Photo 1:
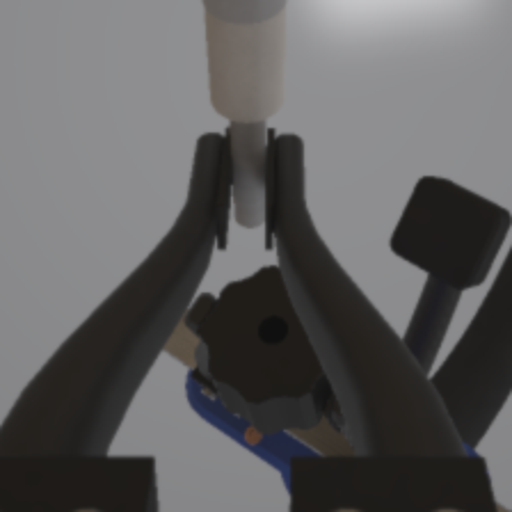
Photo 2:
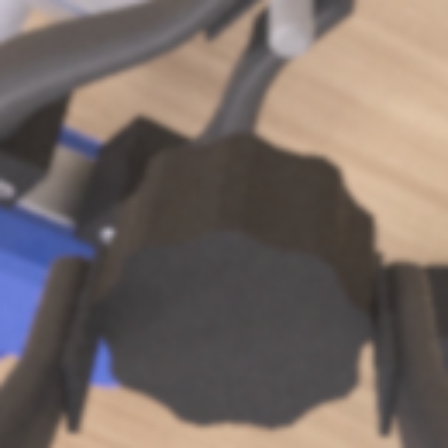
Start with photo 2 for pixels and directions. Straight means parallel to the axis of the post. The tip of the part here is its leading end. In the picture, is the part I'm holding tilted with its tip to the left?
No
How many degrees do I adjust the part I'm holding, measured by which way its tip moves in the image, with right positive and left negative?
-5°
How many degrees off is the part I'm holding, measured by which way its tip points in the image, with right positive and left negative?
5°
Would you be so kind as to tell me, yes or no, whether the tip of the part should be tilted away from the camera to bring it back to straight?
No
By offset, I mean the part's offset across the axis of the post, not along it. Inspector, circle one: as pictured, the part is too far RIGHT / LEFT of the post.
Left
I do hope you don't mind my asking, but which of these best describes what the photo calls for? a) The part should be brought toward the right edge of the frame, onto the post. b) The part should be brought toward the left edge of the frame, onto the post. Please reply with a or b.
a
